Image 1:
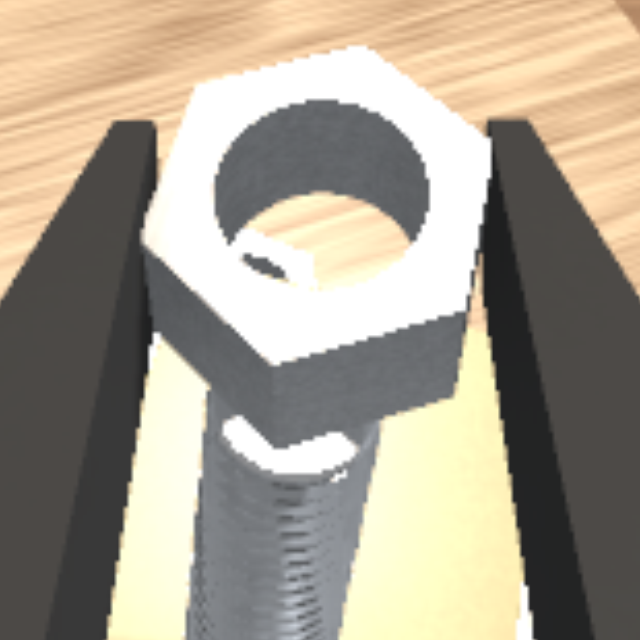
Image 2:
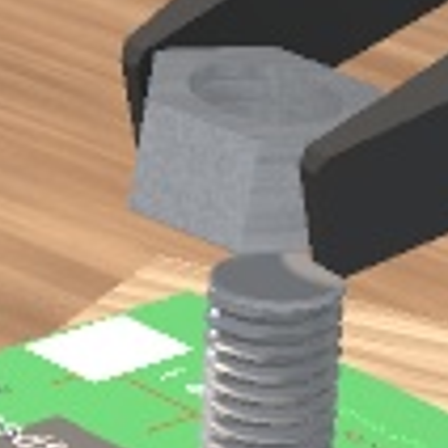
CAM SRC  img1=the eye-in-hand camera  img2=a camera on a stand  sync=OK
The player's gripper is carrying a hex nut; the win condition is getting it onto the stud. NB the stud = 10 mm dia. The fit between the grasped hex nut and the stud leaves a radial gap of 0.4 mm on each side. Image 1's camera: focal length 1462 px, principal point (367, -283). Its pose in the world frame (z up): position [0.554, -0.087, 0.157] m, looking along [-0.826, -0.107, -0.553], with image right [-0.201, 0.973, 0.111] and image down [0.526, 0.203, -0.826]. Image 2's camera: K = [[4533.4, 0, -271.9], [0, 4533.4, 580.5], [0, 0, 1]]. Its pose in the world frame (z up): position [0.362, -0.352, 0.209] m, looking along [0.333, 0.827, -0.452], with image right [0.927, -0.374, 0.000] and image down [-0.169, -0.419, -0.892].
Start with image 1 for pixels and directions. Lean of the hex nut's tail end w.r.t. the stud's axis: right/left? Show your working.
Bottom at (321, 282)
10 mm back along its center line: (321, 171)
If it were straight, that would be at (340, 158)
The difference has a component of 16.4 px left
At about 20.2 px/mm, that's 16.4 / 20.2 = 0.8 mm
Its tail end leans asin(0.8 / 10) = 5° that way, so its bottom points right
Answer: Left
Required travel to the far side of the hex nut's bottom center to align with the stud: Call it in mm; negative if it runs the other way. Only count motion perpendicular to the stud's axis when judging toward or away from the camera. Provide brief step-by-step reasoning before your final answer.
Image 1: bottom at (321, 282), stud at (296, 391)
Image 2: bottom at (244, 204), stud at (276, 276)
Let g be the gap along the axis, d the offset away from image 1's camera, and s the offset to the right in image 1
s ≈ 0.5 mm
In image 1 it looks 5.4 mm out along the axis: 0.53 g + 0.85 d = 5.4
In image 2 it looks 4.9 mm out along the axis: 0.92 g - 0.22 d + 0.32 s = 4.9
Solving: g = 5.8 mm, d = 2.7 mm
Answer: -2.7
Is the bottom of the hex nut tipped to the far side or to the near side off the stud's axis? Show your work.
If it were straight, the hex nut would be seen about 35° from end-on
It's seen about 31° from end-on
Its tail end leans 35 - 31 = 4° to the near side, so its bottom points to the far side
Answer: Far side
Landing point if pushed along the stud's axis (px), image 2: (240, 280)
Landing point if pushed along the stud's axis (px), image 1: (311, 346)
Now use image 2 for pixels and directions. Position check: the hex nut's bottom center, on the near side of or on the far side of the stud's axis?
Near side
